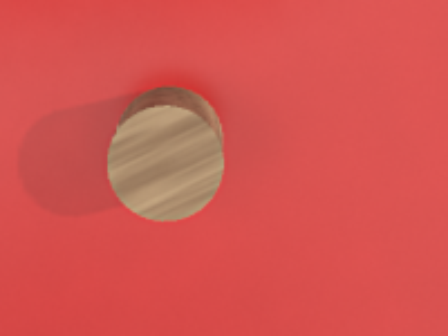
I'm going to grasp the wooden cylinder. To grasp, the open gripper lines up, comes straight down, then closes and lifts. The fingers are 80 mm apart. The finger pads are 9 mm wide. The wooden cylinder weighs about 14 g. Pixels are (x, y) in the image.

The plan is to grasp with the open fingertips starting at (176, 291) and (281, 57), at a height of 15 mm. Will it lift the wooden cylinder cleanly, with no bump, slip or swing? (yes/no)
no
